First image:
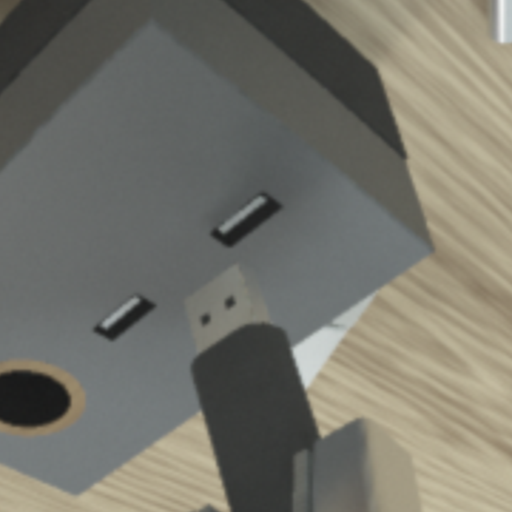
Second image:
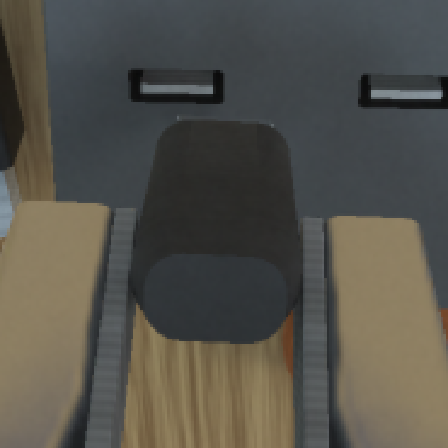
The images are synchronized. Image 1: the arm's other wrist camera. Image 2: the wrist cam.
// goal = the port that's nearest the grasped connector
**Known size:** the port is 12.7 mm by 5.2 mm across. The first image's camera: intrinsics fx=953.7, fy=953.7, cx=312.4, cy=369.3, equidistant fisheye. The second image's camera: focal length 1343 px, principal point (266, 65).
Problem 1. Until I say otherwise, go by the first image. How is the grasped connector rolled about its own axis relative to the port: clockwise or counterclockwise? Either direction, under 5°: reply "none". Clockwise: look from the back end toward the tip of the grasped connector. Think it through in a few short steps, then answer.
Across its tip, its midline runs from (191, 303) to (245, 265)
Matched to the port, that would run from (192, 304) to (244, 264)
So it's rolled about 2° clockwise
Answer: none
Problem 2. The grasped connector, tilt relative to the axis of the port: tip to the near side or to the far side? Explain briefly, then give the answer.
If it were straight, the grasped connector would be seen about 45° from end-on
It's seen about 59° from end-on
Its back end leans 59 - 45 = 14° to the far side, so its tip points to the near side
Answer: near side
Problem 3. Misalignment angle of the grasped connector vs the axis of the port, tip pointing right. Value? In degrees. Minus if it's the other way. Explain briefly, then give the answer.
Tip at (218, 284)
30 mm back along its center line: (269, 453)
If it were straight, that would be at (233, 437)
The difference has a component of 33.8 px right
At about 7.0 px/mm, that's 33.8 / 7.0 = 4.8 mm
Its back end leans asin(4.8 / 30) = 9° that way, so its tip points left
Answer: -9
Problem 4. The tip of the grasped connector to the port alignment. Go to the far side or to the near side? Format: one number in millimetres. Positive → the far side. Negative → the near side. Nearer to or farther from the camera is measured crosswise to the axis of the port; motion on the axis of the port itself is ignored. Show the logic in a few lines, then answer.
The first image: tip at (218, 284), port at (245, 220)
The second image: tip at (223, 133), port at (176, 86)
Let g be the gap along the axis, d the offset away from the first image's camera, and s the offset to the right in the first image
s ≈ -5.6 mm
In the first image it looks 9.6 mm out along the axis: 0.67 g + 0.75 d + 0.02 s = 9.6
In the second image it looks 5.2 mm out along the axis: 0.5 g - 0.73 d - 0.47 s = 5.2
Solving: g = 10.4 mm, d = 3.6 mm
Answer: -3.6
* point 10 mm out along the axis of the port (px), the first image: (251, 262)
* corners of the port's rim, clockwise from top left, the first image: (207, 234), (263, 190), (284, 206), (229, 249)
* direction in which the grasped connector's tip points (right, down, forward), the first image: [-0.29, -0.86, 0.42]
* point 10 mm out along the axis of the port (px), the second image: (171, 125)
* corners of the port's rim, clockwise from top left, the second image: (128, 68), (223, 70), (223, 104), (129, 101)
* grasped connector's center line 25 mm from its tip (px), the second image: (220, 197)
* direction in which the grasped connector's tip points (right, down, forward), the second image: [-0.02, -0.23, 0.97]
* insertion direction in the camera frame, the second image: [0.01, -0.48, 0.87]
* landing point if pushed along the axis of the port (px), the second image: (226, 92)
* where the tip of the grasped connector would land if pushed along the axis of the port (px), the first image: (213, 240)
